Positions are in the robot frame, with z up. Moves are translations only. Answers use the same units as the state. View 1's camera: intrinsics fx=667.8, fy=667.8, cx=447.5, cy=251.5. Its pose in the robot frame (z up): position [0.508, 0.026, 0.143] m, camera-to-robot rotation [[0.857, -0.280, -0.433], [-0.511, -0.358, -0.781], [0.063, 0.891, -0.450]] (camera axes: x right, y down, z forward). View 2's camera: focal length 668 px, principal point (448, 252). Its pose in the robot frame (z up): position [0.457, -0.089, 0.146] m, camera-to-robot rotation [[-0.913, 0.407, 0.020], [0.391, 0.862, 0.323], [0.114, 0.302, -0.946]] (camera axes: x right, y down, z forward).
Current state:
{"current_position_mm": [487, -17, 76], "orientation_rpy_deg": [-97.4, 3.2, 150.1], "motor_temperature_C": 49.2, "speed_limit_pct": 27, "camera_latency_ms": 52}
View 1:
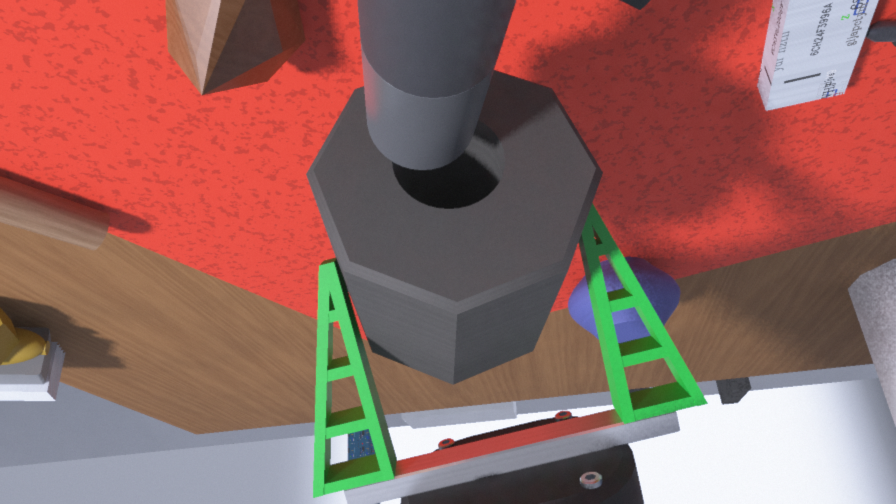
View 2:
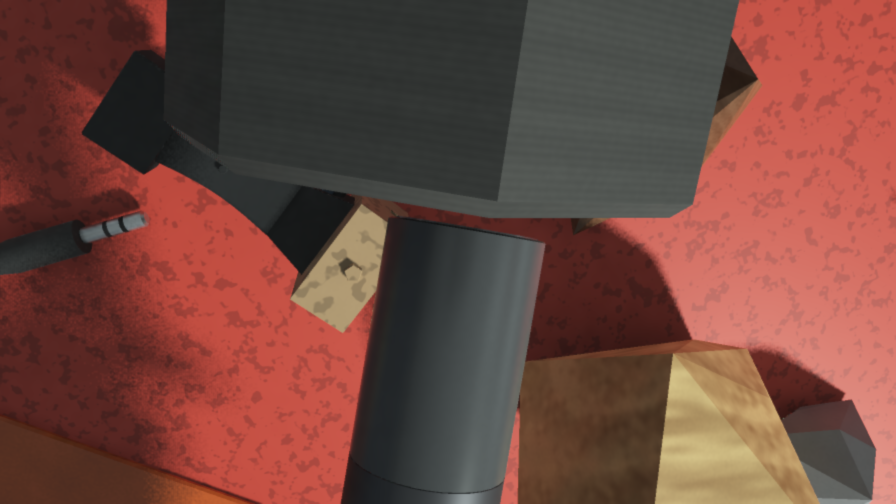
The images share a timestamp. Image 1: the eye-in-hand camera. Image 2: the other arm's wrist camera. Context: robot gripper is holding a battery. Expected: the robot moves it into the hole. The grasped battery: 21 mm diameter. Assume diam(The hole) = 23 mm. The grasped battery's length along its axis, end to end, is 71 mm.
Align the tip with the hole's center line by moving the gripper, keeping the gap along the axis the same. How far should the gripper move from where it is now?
[4, -3, 4]
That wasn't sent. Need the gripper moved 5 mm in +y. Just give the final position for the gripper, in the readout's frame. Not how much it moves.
[487, -12, 76]
